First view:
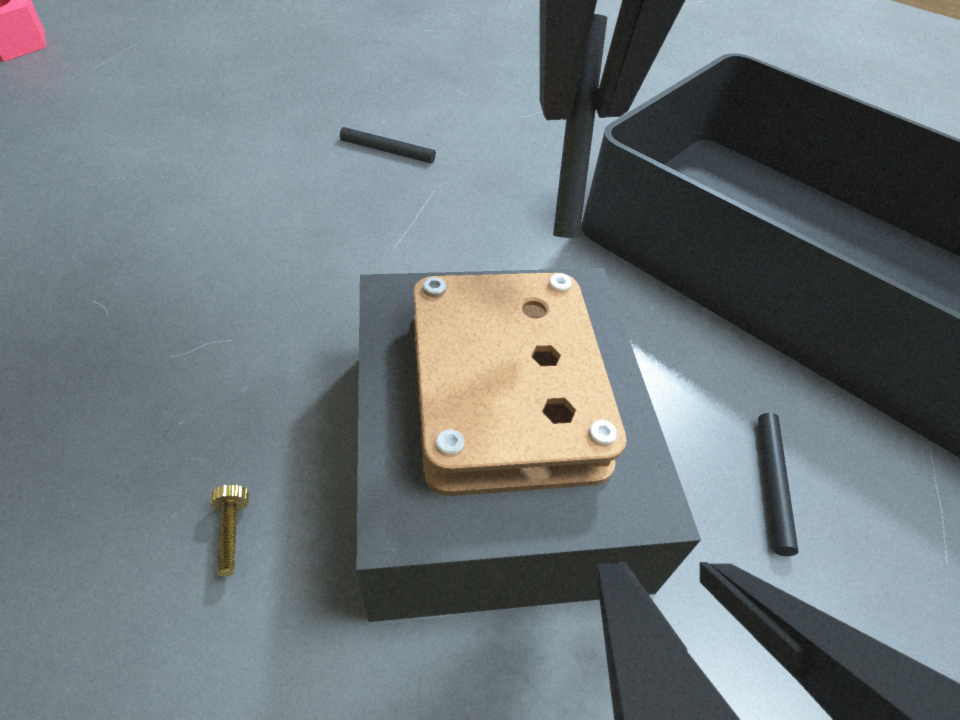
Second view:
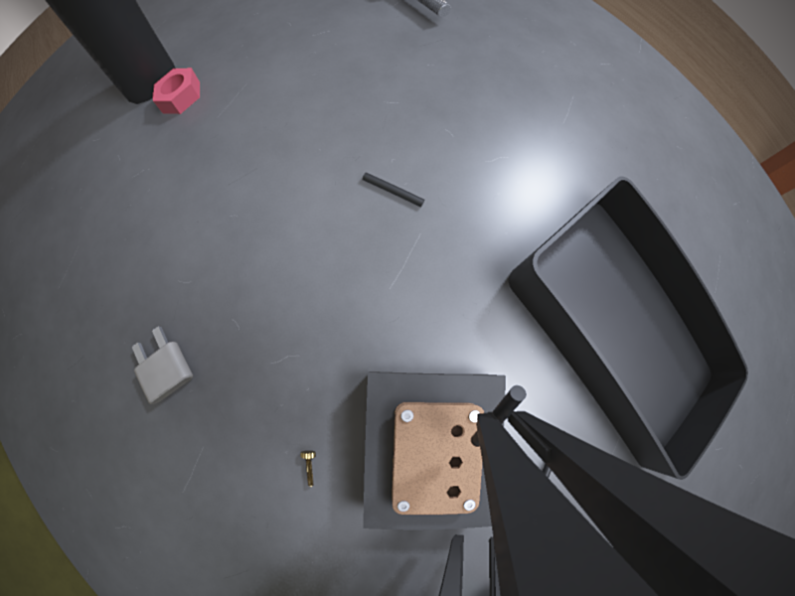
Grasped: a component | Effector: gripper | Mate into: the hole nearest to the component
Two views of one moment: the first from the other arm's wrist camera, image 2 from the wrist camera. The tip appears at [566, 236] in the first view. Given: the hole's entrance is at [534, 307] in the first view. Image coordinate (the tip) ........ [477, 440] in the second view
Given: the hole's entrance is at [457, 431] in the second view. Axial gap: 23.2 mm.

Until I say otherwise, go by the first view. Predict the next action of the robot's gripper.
Swing the component's tail end 5° right and 32° closer to the camera, pivoting on its tip. Shift the component 3.9 mm left and 1.3 mm closer to the camera. Then guide it straight in.
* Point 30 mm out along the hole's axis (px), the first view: [553, 212]
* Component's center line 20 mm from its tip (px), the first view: [577, 144]
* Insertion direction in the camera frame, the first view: [-0.07, 0.64, 0.77]
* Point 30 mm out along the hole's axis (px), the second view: [471, 443]
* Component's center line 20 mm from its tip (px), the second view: [493, 422]
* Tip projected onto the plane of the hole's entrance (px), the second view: [465, 431]
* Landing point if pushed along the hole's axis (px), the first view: [550, 307]
